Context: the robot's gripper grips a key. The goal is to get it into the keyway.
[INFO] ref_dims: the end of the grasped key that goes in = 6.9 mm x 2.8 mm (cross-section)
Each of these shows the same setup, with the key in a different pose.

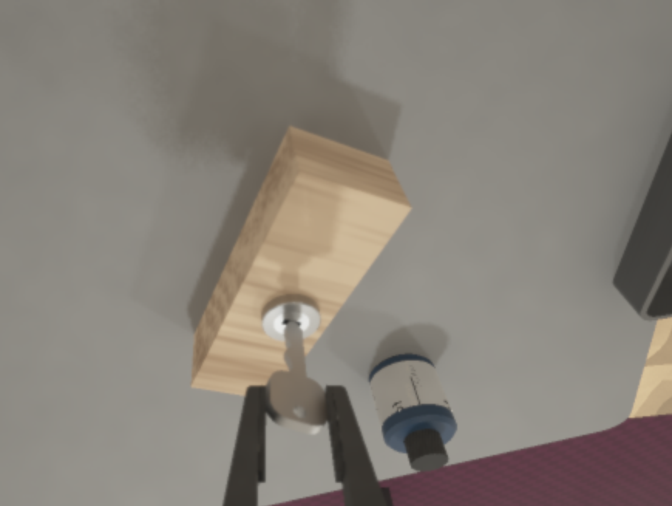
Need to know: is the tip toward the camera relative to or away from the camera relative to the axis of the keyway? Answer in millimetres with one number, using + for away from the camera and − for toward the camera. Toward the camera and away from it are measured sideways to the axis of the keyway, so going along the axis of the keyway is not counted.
0
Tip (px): (291, 324)

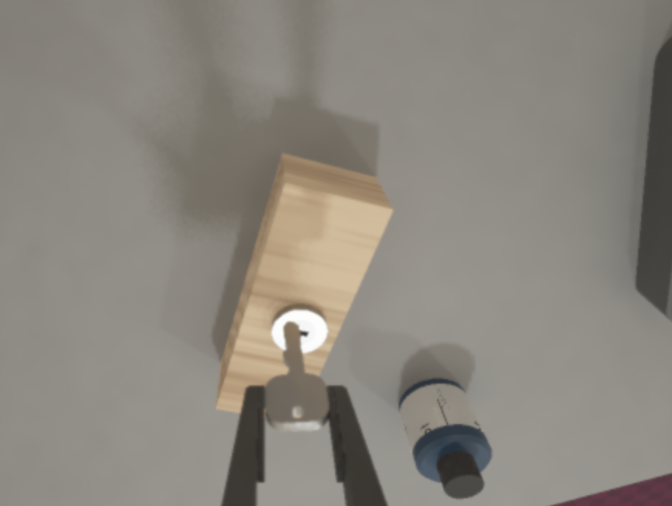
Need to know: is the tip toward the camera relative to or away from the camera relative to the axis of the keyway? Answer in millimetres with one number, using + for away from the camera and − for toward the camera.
-12
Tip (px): (289, 323)

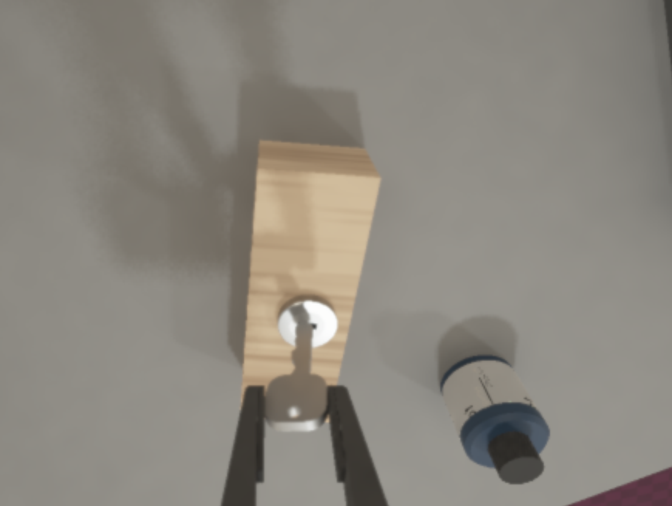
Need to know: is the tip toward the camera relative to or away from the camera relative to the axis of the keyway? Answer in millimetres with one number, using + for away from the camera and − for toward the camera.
-1
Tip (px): (304, 323)

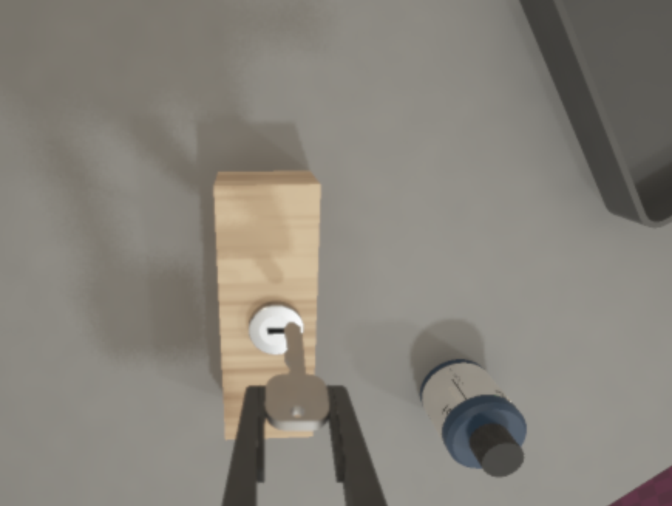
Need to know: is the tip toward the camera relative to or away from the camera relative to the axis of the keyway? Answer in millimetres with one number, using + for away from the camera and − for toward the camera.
-8
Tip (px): (291, 324)

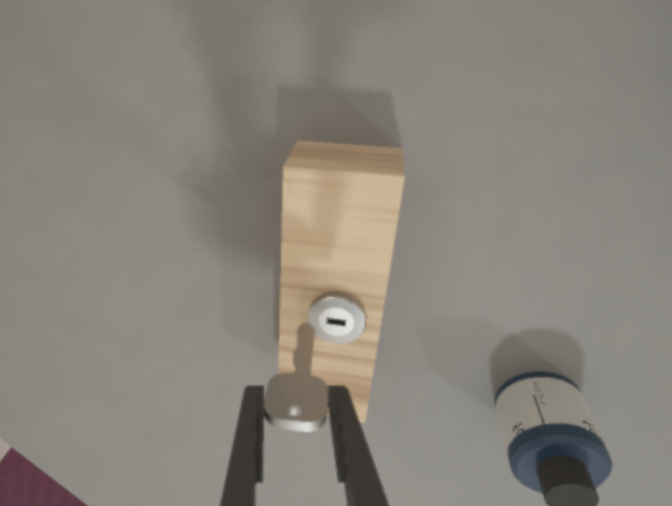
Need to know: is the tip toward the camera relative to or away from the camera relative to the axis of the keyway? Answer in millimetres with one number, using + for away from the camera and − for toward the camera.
0
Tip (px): (305, 325)

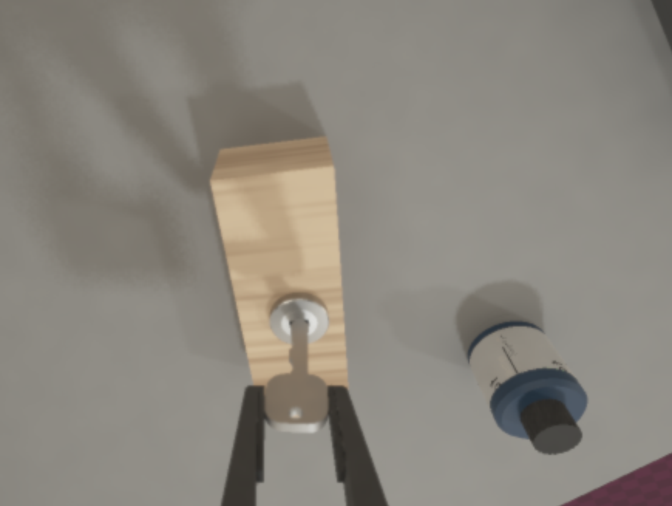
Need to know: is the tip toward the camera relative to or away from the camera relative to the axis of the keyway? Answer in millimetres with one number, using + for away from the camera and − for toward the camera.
-1
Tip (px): (299, 321)

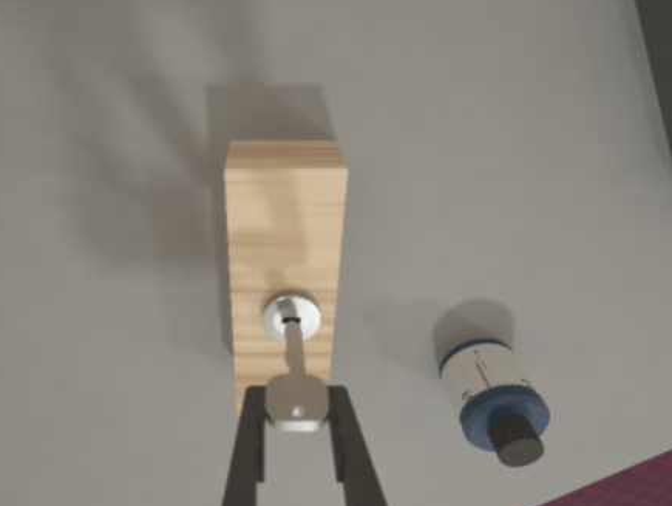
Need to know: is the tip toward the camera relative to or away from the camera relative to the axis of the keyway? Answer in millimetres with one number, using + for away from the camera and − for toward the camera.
0
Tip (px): (291, 324)
